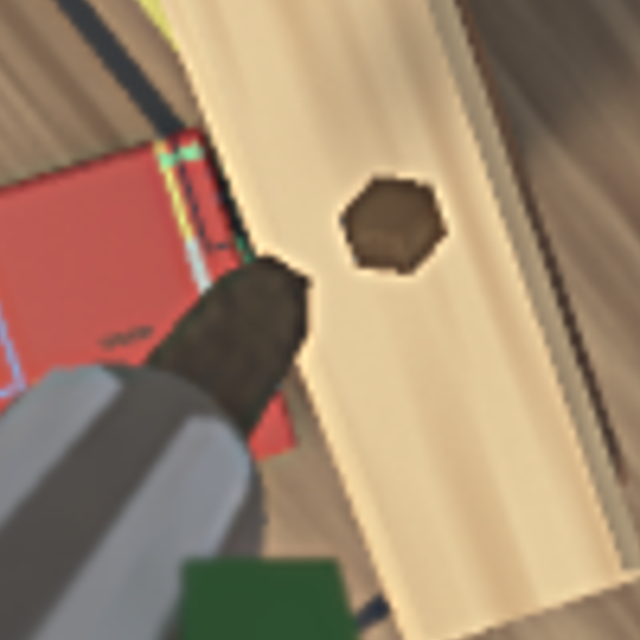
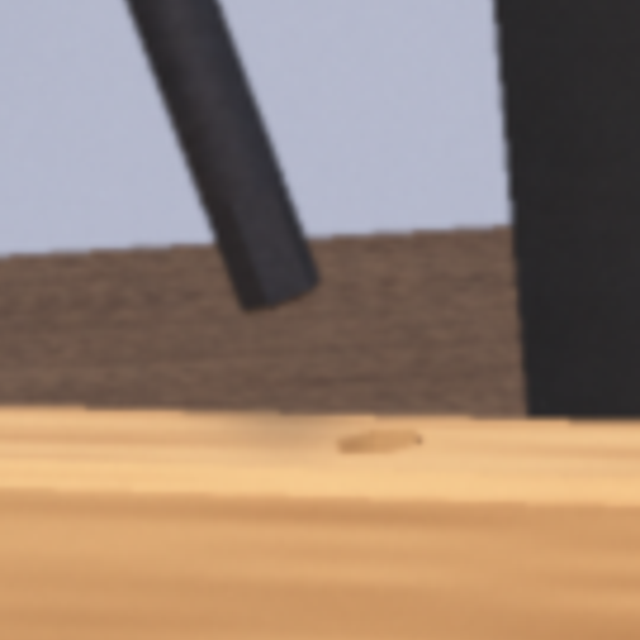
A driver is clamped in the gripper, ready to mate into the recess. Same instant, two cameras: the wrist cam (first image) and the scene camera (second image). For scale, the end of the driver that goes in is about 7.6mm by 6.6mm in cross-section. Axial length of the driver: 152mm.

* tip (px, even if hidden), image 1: (264, 304)
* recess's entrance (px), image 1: (393, 225)
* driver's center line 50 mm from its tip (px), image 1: (192, 405)
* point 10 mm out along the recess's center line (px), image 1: (404, 271)
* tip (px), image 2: (283, 300)
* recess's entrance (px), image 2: (378, 442)
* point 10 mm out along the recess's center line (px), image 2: (369, 333)
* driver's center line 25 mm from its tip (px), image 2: (183, 31)
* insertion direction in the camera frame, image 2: [0.06, 0.98, 0.18]
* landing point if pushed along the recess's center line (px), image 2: (298, 473)
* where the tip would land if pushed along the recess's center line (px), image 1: (254, 230)

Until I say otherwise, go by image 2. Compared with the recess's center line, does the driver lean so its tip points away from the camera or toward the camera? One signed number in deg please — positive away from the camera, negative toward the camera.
-4.9

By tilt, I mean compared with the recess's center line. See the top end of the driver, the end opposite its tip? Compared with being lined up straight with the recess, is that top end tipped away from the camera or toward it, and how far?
Away from the camera, 4.9 degrees.

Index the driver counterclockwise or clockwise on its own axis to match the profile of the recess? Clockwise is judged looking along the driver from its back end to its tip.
counterclockwise

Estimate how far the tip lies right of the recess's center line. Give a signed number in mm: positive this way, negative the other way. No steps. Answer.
-7.2

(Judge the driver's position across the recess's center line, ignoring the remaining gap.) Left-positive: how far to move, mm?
-7.2 mm

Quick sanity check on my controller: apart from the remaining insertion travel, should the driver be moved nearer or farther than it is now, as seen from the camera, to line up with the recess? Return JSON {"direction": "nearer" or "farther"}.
{"direction": "farther"}

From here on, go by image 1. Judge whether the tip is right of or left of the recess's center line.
left

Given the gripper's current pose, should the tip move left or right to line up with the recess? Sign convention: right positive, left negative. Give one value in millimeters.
10.1
